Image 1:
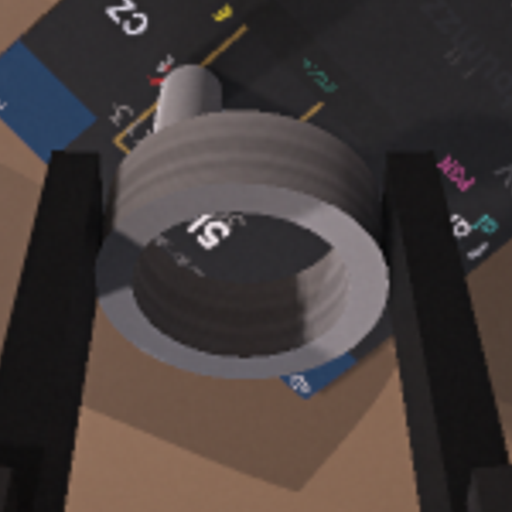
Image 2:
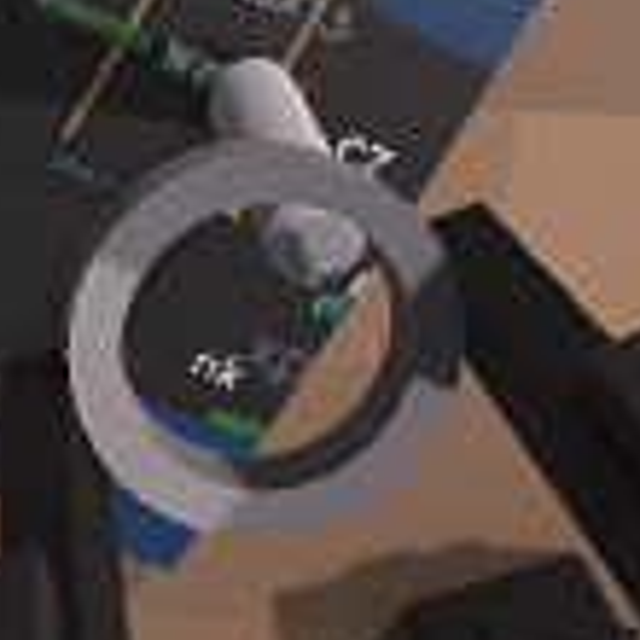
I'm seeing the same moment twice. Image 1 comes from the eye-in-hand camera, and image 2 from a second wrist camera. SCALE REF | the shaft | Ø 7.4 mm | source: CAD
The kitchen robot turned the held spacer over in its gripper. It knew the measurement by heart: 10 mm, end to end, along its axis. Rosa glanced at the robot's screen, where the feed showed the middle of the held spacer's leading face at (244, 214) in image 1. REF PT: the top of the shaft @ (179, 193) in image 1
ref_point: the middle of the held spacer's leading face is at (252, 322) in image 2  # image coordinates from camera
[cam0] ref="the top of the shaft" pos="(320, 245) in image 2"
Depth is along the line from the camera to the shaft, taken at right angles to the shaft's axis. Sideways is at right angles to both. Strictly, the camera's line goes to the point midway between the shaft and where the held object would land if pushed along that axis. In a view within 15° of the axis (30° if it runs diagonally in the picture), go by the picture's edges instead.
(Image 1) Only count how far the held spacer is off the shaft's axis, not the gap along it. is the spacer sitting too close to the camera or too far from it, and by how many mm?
too close to the camera, 1.1 mm

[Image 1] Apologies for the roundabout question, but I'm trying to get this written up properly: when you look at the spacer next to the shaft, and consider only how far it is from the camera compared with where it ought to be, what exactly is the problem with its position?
It's too close to the camera

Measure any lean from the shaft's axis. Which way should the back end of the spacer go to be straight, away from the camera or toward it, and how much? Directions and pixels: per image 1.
Toward the camera, 18 degrees.

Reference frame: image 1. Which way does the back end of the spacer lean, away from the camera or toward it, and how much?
Away from the camera, 18 degrees.

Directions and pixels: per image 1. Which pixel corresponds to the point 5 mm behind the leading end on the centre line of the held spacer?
(242, 252)

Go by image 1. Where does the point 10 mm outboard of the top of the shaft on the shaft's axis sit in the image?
(174, 238)

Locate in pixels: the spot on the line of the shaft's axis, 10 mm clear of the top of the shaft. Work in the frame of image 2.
(350, 308)

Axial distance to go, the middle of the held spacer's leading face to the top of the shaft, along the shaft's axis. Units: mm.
6.1 mm

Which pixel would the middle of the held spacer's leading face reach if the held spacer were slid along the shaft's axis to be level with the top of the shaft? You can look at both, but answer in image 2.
(238, 283)

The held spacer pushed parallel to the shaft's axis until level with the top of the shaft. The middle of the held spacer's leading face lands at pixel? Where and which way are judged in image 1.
(244, 187)
